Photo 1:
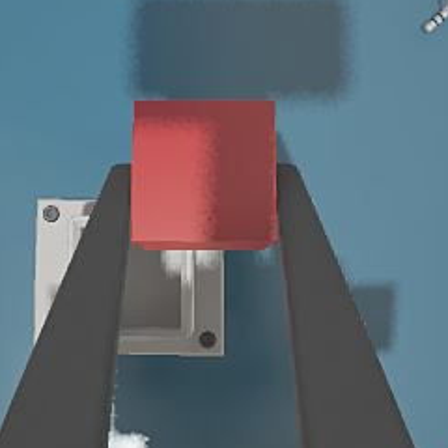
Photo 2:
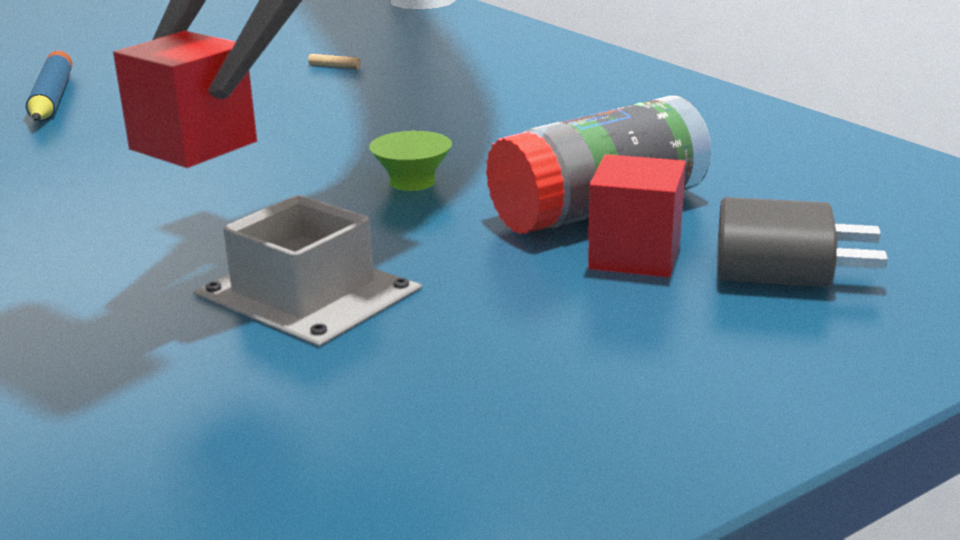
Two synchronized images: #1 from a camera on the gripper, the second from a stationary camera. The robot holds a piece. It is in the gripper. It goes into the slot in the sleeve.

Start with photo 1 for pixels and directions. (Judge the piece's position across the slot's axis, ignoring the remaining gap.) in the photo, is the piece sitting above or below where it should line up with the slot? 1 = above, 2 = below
1

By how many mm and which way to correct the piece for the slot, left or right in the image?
23.4 mm left

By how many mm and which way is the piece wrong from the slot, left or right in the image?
23.4 mm right

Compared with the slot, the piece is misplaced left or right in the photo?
Right
